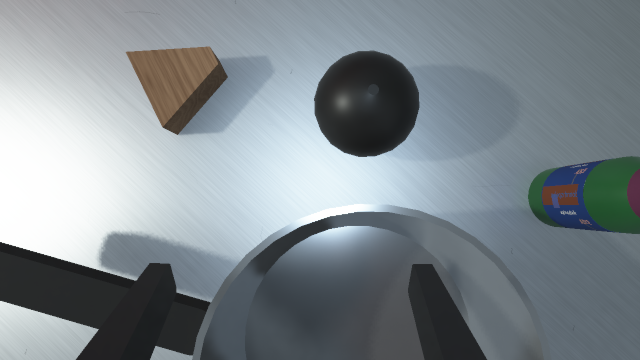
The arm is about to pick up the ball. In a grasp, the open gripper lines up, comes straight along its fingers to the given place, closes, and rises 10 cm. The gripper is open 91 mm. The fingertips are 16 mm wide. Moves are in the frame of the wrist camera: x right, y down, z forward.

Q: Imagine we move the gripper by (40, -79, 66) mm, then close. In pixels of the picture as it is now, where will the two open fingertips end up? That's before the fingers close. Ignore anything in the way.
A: (291, 105) and (454, 106)

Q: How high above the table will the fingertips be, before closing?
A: 38 mm

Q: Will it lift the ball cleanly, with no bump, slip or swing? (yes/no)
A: yes

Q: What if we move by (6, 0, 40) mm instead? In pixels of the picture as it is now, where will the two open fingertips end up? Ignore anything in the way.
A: (216, 255) and (402, 256)

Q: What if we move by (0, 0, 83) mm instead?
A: (226, 241) and (377, 241)

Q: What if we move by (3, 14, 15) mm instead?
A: (194, 299) and (409, 300)

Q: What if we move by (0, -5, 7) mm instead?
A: (180, 260) and (406, 261)
